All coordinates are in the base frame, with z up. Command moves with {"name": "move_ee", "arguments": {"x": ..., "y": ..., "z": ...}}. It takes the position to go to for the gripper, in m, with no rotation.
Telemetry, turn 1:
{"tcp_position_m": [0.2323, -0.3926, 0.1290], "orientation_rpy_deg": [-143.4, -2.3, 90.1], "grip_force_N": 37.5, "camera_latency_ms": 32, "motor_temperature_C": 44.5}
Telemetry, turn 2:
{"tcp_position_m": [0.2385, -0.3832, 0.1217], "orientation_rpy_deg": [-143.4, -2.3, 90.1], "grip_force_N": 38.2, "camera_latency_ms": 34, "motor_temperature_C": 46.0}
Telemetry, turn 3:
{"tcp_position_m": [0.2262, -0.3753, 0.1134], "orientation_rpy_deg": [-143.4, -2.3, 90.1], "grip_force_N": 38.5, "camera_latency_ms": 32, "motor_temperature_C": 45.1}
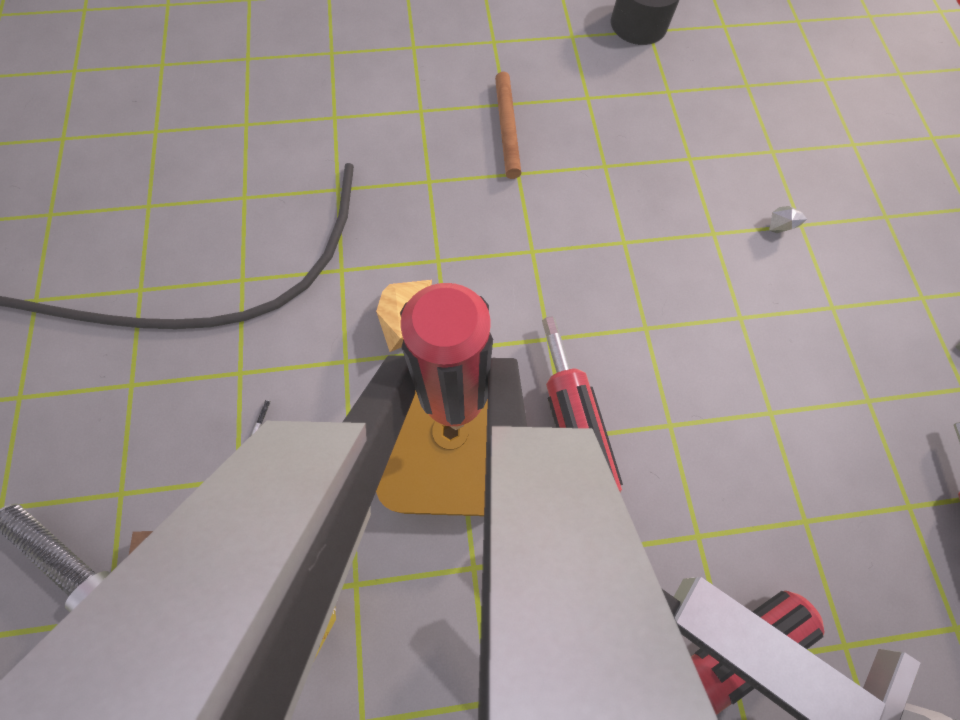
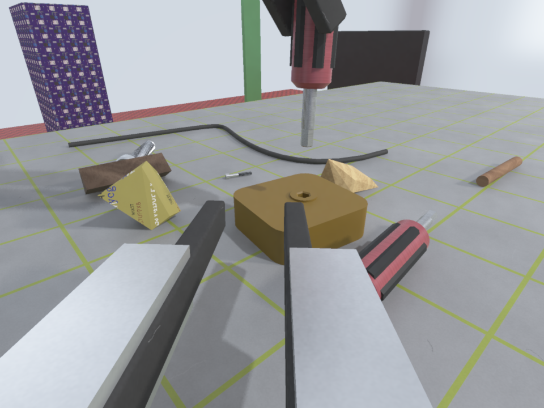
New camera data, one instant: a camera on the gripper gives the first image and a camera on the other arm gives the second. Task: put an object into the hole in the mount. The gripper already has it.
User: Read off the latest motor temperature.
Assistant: 45.1 C
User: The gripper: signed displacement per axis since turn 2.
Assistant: [-0.0123, 0.0079, -0.0083]
